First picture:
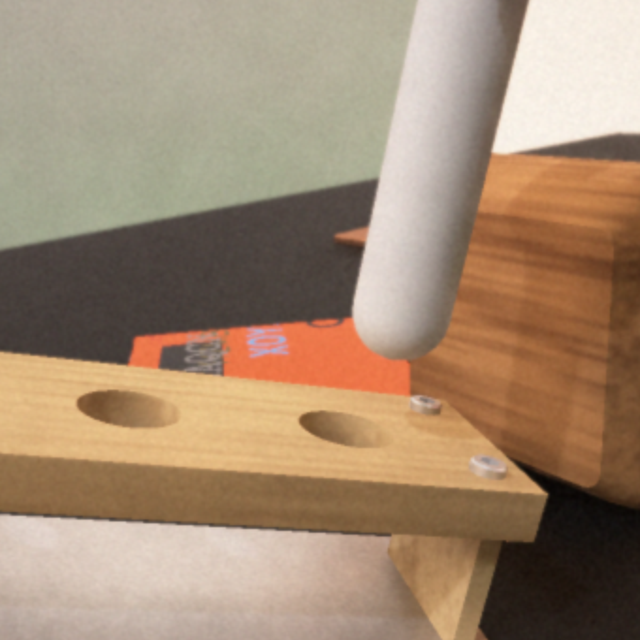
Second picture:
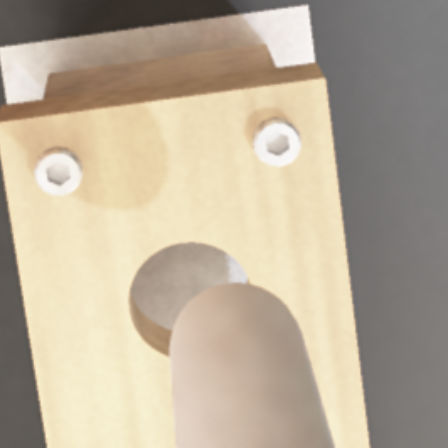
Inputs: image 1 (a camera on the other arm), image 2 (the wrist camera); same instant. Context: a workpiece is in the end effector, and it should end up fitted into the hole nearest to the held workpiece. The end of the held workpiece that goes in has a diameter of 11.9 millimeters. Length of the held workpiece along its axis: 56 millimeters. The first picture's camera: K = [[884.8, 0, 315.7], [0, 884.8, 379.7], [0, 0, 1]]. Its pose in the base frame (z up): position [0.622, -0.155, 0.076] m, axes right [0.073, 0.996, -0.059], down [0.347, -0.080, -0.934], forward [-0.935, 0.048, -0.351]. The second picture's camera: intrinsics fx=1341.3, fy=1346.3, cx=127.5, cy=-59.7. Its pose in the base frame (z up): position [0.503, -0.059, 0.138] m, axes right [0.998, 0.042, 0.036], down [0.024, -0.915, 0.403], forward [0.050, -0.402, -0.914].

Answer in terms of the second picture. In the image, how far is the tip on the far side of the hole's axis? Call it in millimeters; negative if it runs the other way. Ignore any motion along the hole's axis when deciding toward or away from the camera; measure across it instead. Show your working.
The second picture: tip at (231, 322), hole at (190, 301)
The first picture: tip at (391, 357), hole at (346, 428)
Let g be the gap along the axis, d the offset away from the second picture's camera, and s the offset to the right in the second picture
s ≈ 3.6 mm
In the second picture it looks 2.2 mm out along the axis: 0.41 g + 0.91 d - 0.03 s = 2.2
In the first picture it looks 9.7 mm out along the axis: 0.94 g - 0.12 d - 0.31 s = 9.7
Solving: g = 11.2 mm, d = -2.5 mm
Answer: -2.5
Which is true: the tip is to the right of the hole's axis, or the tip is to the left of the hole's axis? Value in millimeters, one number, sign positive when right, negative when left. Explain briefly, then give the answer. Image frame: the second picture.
Tip at (231, 322), hole at (190, 301)
Gap along the axis ≈ 11.2 mm
Pushed straight in, it lands at (223, 273)
Its miss has a component of 36.3 px right
Scale that way ≈ 9.98 px/mm
Offset = 36.3 / 9.98 = 3.6 mm
Answer: 3.6
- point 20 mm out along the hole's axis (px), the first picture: (378, 278)
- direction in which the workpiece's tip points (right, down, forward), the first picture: [-0.19, 0.94, 0.29]
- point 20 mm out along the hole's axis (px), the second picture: (201, 400)
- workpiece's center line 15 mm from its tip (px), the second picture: (246, 404)
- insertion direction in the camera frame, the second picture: [0.00, -0.16, 0.99]
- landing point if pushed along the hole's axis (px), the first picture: (372, 441)
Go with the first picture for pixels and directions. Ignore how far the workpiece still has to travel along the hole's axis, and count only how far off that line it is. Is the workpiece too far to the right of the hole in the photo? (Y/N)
Y
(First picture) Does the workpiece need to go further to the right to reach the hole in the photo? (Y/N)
N
